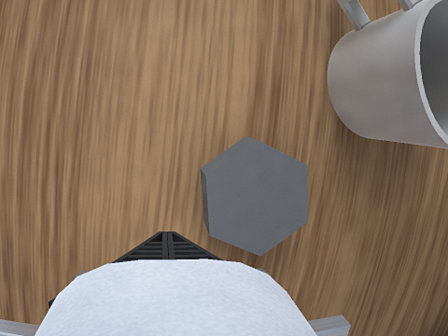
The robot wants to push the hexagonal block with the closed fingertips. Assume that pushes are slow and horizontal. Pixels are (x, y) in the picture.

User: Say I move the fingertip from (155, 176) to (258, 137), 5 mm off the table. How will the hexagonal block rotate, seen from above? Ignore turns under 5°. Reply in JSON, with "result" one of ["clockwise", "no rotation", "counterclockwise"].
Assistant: {"result": "clockwise"}
